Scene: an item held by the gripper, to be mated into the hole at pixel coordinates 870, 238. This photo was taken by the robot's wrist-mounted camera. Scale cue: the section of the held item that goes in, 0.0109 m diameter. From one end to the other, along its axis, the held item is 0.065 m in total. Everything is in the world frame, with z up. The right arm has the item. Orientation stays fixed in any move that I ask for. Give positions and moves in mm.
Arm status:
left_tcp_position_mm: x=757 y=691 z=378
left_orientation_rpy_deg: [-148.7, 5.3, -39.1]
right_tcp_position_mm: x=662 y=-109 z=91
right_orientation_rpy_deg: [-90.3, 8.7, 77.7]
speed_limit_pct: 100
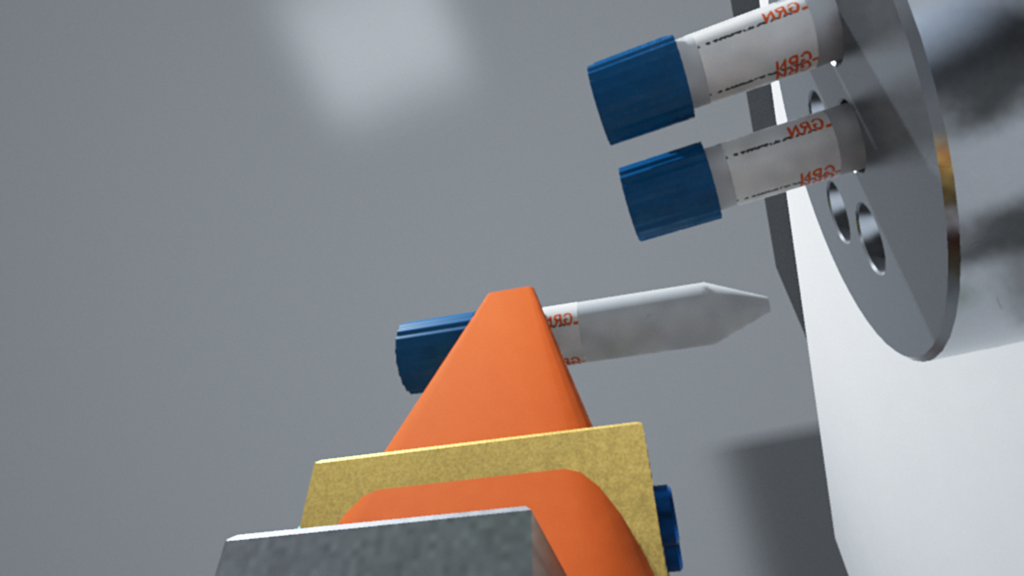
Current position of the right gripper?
x=662 y=-109 z=91

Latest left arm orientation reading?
[-148.7, 5.3, -39.1]

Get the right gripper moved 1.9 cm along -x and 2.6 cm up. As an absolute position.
x=643 y=-109 z=117
